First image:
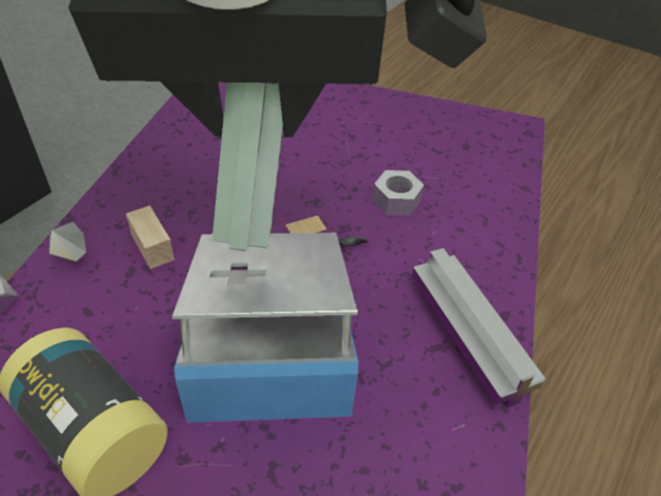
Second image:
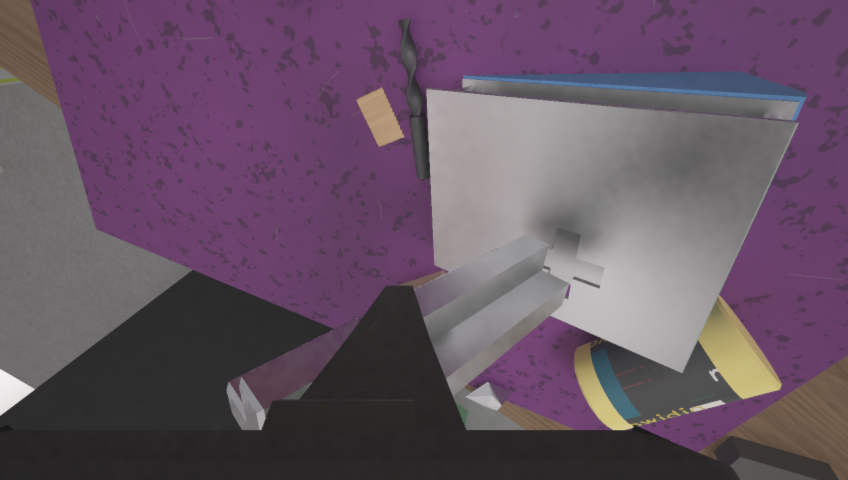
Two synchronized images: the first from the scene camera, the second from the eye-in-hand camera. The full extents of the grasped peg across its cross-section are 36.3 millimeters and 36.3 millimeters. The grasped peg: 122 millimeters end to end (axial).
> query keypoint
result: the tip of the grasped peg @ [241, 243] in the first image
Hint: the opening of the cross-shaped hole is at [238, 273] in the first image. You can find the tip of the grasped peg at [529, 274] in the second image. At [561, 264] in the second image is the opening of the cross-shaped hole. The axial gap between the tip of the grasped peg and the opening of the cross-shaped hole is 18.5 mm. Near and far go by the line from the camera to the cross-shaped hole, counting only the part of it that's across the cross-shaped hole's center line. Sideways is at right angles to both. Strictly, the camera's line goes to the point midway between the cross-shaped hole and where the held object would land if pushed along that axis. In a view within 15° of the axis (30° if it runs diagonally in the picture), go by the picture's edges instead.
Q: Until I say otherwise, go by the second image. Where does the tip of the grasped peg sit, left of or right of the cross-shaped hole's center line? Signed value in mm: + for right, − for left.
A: -7.5

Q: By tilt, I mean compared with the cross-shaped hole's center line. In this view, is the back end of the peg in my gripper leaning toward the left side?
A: Yes

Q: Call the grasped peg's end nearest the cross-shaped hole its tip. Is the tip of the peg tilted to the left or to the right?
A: The tip is tilted to the right.

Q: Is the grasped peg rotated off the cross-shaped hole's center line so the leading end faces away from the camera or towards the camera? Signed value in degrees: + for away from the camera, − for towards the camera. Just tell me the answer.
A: 5

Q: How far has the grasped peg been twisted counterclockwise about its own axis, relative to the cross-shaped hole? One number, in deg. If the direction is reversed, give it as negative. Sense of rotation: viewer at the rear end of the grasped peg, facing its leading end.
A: -4

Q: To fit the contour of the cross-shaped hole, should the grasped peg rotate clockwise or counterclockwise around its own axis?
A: counterclockwise
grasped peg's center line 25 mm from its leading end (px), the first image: [244, 206]
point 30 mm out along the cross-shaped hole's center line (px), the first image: [236, 230]
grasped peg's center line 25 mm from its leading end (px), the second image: [496, 295]
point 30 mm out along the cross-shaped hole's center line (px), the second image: [532, 297]
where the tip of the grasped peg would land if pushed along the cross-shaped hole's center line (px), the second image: [547, 255]
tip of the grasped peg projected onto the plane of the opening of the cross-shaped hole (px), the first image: [242, 269]
